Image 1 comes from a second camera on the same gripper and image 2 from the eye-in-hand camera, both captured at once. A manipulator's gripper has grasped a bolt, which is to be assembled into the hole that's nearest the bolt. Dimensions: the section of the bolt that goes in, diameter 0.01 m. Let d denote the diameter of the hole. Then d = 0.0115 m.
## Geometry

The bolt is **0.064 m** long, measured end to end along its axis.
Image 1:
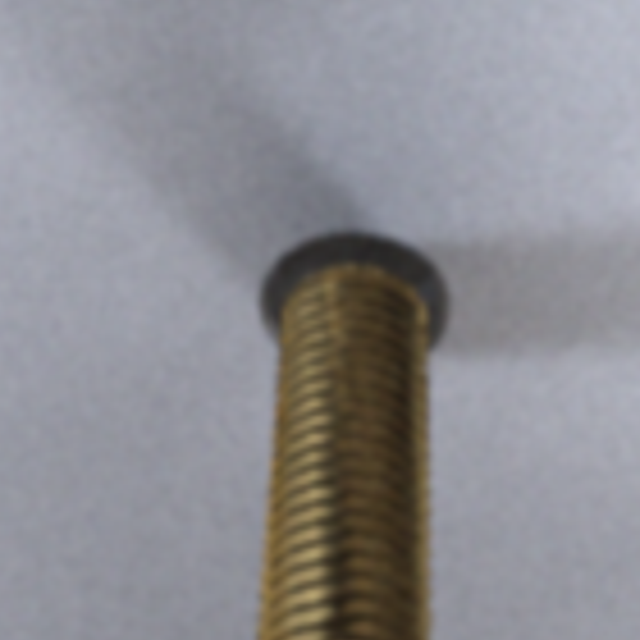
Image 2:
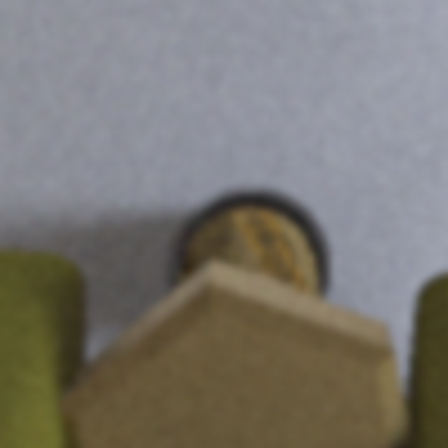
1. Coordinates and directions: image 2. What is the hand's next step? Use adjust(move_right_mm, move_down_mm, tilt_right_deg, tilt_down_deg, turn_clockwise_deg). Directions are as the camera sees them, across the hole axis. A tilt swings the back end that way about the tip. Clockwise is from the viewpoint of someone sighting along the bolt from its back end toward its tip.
adjust(0.0, 0.0, 0, 0, 0)
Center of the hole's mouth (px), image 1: (354, 306)
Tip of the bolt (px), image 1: (354, 321)
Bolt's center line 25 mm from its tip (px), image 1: (345, 598)
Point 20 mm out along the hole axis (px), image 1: (349, 517)
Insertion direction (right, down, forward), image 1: [0.14, -0.74, 0.66]
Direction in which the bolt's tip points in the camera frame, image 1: [0.14, -0.74, 0.65]
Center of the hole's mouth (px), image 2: (249, 267)
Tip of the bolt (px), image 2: (249, 270)
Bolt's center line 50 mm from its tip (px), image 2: (243, 414)
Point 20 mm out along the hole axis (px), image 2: (246, 312)
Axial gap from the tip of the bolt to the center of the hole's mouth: 0.0015 m
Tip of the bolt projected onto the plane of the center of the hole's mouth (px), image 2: (249, 267)
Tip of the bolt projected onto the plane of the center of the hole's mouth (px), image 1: (354, 306)
